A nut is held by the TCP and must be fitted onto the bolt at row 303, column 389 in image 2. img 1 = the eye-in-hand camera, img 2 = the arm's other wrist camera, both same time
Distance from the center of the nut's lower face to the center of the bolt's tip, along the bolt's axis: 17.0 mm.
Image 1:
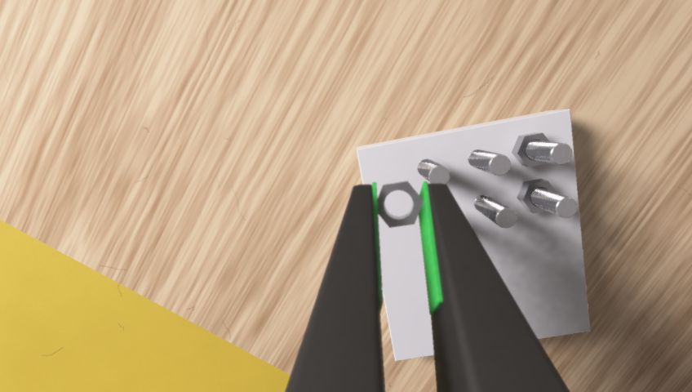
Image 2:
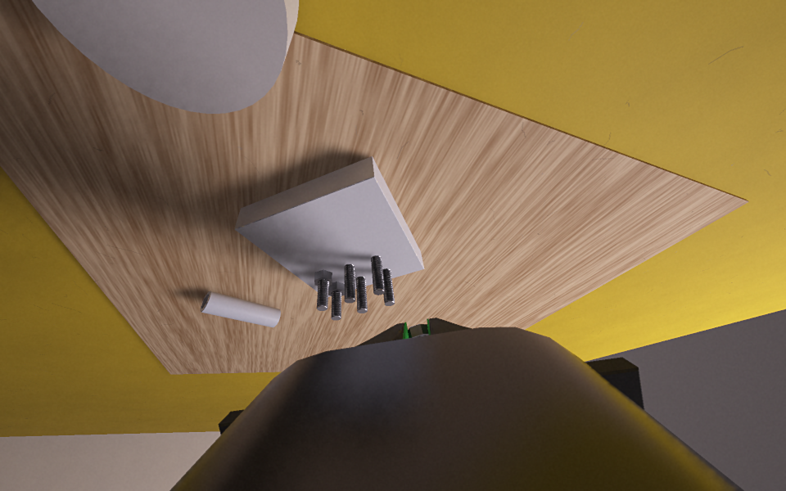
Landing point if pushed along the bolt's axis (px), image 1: [392, 190]
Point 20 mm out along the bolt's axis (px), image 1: [457, 188]
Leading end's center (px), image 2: [417, 327]
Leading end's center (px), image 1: [398, 202]
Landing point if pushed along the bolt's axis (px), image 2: [411, 296]
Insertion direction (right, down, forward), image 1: [0.03, -0.18, 0.98]
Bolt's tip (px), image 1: [439, 176]

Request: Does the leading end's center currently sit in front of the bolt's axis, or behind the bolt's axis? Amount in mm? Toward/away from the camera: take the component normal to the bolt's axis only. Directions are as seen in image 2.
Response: 5.0 mm in front

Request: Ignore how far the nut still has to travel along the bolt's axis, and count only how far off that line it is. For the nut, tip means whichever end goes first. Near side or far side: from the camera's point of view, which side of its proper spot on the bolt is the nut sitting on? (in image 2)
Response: Near side
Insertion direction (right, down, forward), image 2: [-0.11, -0.78, 0.61]
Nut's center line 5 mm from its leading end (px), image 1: [398, 204]
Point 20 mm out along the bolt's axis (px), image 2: [393, 340]

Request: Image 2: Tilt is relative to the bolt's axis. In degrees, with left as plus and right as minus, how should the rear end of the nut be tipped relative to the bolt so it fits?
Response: +7°

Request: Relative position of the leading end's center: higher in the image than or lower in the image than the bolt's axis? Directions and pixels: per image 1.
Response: Lower
